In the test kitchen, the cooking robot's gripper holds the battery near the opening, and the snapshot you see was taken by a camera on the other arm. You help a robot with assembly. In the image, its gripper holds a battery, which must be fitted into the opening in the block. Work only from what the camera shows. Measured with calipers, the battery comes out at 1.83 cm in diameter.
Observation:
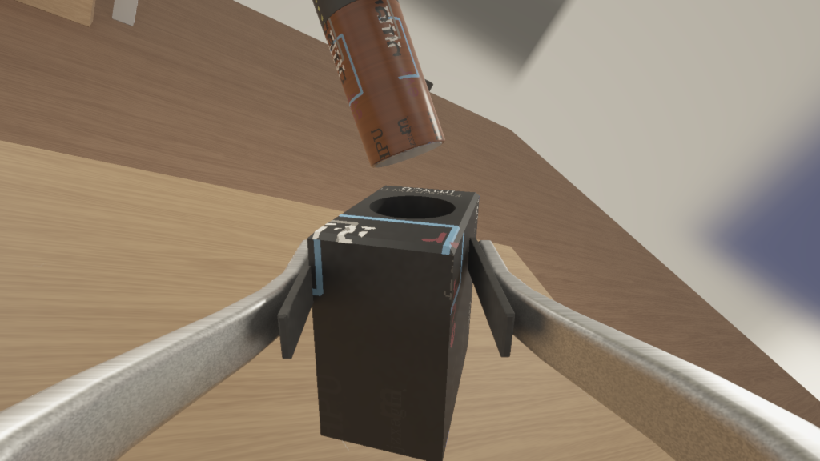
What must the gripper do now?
Swing the battery's back end 20 degrees to the right and 15 degrees toward the viewer, pivoting on its tip. Move the battery 1.1 mm to the right and 2.2 mm toward the viewer. Then push it straight in.

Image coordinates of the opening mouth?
(412, 206)

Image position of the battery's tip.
(408, 155)

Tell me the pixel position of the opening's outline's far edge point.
(412, 195)

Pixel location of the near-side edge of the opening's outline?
(412, 218)

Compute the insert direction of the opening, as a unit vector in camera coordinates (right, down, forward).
[-0.02, 0.95, 0.32]

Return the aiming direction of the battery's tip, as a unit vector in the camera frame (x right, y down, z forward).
[0.33, 0.94, 0.07]

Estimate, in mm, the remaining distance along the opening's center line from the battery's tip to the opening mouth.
11.6 mm
